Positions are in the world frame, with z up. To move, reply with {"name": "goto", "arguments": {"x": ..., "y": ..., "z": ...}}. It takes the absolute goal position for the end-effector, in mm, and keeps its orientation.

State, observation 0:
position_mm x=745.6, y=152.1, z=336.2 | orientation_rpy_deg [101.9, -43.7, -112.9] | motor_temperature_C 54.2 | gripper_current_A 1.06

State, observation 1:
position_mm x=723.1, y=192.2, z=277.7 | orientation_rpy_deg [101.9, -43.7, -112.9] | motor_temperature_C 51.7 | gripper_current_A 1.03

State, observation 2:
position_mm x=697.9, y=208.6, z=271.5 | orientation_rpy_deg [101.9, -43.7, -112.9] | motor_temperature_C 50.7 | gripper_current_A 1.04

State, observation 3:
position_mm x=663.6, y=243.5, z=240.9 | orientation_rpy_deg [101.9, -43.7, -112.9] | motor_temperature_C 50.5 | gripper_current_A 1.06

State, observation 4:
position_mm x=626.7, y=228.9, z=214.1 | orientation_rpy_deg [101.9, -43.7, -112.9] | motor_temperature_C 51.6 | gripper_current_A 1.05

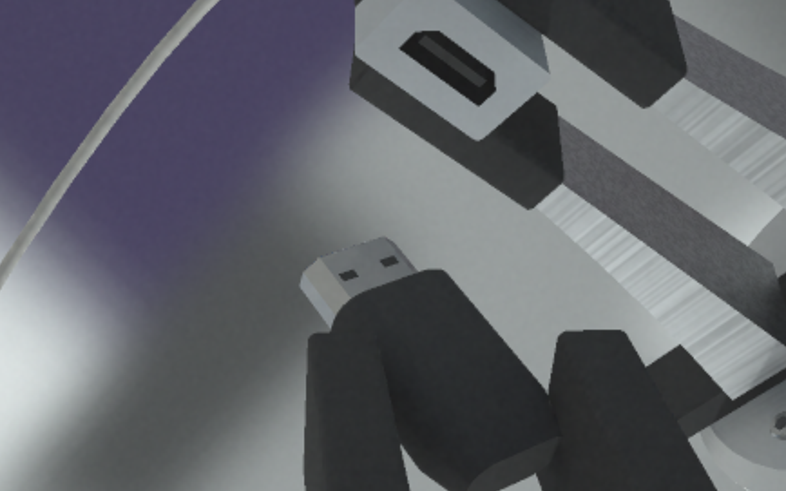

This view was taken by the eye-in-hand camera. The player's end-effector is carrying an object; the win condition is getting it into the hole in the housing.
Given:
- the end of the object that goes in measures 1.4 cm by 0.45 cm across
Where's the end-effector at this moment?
x=626.7, y=228.9, z=214.1
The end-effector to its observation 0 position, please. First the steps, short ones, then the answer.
Now at x=626.7, y=228.9, z=214.1
Move by x=118.9, y=-76.8, z=122.1
x: 626.7 + 118.9 = 745.6
y: 228.9 - 76.8 = 152.1
z: 214.1 + 122.1 = 336.2
Answer: {"name": "goto", "arguments": {"x": 745.6, "y": 152.1, "z": 336.2}}
